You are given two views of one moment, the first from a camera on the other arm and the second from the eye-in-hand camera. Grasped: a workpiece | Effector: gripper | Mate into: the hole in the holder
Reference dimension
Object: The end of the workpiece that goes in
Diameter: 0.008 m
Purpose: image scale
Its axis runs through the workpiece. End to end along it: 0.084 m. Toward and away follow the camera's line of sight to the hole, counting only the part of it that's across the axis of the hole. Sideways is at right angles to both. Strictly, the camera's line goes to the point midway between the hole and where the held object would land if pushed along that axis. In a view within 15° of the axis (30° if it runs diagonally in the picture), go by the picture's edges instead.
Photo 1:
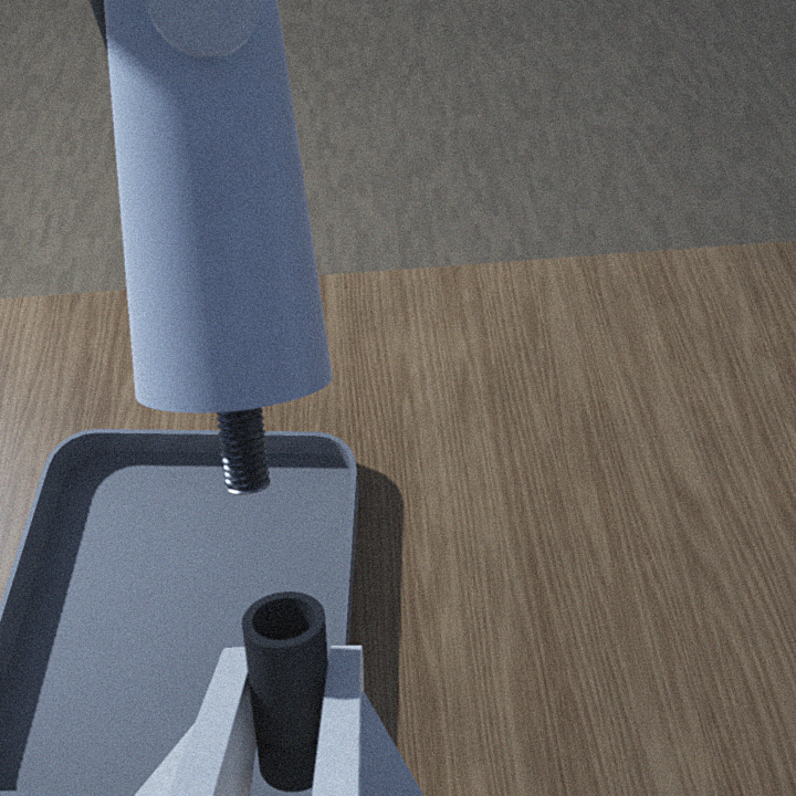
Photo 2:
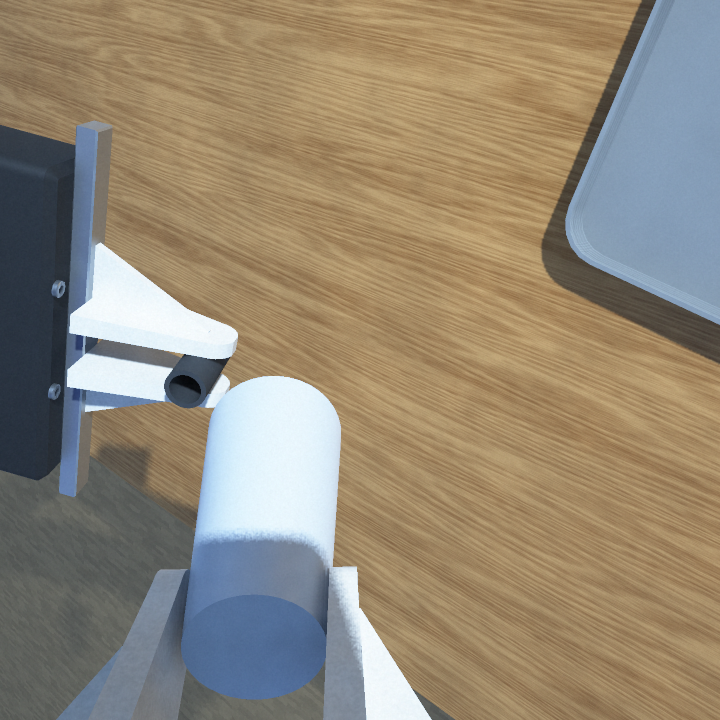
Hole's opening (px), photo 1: [283, 618]
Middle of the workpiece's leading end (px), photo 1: [248, 486]
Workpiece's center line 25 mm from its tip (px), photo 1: [232, 346]
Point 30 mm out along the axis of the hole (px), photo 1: [266, 437]
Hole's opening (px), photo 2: [185, 389]
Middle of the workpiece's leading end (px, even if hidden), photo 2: [278, 397]
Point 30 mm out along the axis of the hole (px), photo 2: [145, 448]
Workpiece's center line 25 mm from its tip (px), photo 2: [273, 448]
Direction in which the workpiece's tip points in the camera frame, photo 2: [-0.05, -0.44, 0.90]
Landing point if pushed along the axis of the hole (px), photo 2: [283, 386]
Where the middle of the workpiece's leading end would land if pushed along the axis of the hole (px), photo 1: [251, 516]
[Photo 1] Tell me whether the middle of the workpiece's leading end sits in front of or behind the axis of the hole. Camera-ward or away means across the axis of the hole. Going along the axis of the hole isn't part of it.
Behind
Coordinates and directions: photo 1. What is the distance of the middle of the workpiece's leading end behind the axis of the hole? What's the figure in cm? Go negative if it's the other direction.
2.81
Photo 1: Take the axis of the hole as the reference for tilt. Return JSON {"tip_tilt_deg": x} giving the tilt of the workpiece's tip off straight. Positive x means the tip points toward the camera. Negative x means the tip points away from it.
{"tip_tilt_deg": 9}
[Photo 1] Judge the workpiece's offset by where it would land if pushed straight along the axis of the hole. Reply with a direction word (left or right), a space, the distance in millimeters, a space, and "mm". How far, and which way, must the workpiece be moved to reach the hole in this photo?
right 3.5 mm
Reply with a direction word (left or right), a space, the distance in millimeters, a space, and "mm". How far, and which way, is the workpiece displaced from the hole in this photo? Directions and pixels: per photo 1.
left 3.5 mm
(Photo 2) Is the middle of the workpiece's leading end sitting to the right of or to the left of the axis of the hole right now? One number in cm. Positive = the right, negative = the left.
2.34
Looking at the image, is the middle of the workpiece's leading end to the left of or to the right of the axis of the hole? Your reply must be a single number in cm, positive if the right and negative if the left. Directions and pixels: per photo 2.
2.34
